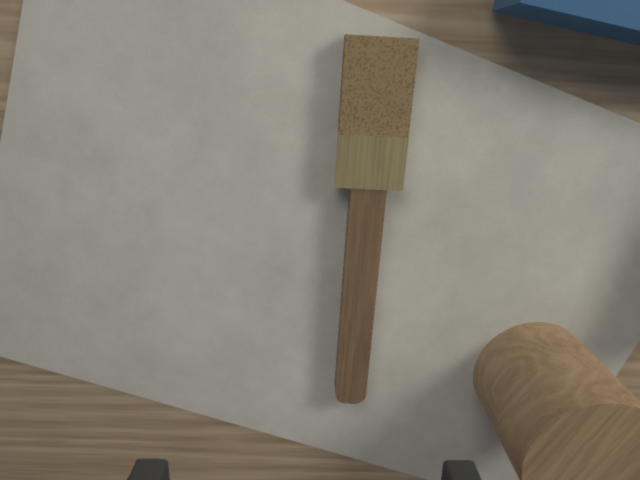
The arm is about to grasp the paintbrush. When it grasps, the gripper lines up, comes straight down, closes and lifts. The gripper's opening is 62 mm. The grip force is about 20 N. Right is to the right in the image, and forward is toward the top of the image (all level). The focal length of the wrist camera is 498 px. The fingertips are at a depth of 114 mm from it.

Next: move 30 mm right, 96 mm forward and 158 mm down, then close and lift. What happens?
It's held firmly, and lifts cleanly.

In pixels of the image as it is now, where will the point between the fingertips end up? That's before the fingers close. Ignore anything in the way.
[372, 47]

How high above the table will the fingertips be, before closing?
7 mm

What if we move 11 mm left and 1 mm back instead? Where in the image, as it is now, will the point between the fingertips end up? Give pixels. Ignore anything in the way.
[259, 477]

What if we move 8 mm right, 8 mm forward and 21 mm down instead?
[337, 386]
